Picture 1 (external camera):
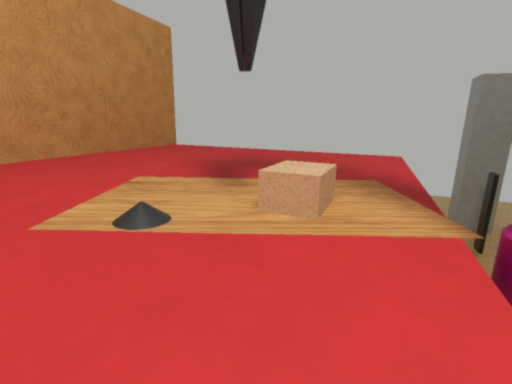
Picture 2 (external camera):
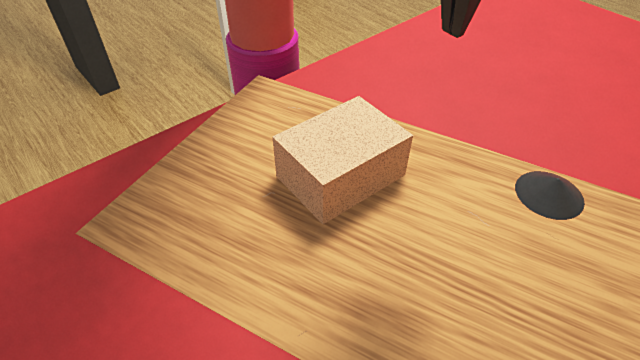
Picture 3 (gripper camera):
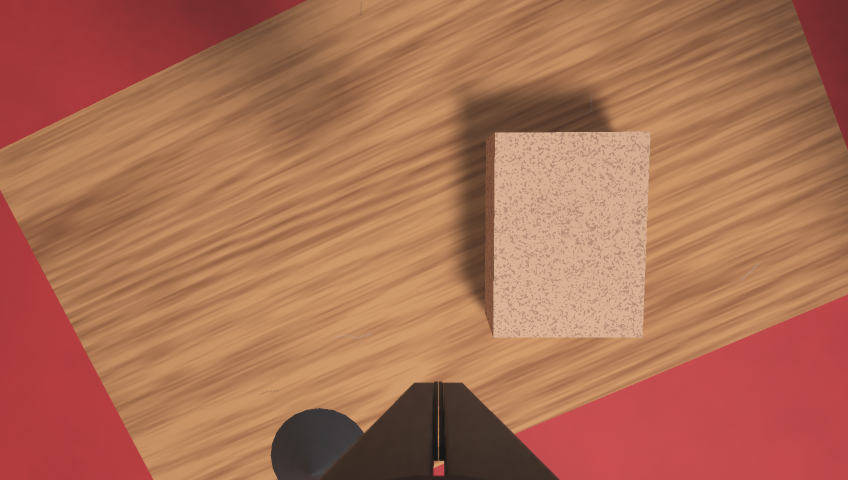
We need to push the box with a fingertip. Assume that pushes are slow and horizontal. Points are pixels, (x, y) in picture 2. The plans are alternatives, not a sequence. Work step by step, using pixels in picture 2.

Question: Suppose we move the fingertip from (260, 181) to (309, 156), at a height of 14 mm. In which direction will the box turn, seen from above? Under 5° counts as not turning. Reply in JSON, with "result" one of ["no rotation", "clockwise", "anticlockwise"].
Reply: Center of mass: (341, 156)
Looking along the push, its line passes 26 mm left of the center of mass.
Pushing on the left turns it clockwise.
Answer: {"result": "clockwise"}

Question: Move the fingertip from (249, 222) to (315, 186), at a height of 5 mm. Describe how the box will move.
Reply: Center of mass: (341, 156)
Looking along the push, its line passes 1 mm right of the center of mass.
That leaves almost no lever to turn it.
Answer: It slides along with almost no turn.

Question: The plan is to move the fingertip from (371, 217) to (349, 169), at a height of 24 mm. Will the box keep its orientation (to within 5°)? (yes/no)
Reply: Center of mass: (341, 156)
Looking along the push, its line passes 1 mm right of the center of mass.
That leaves almost no lever to turn it.
Answer: yes
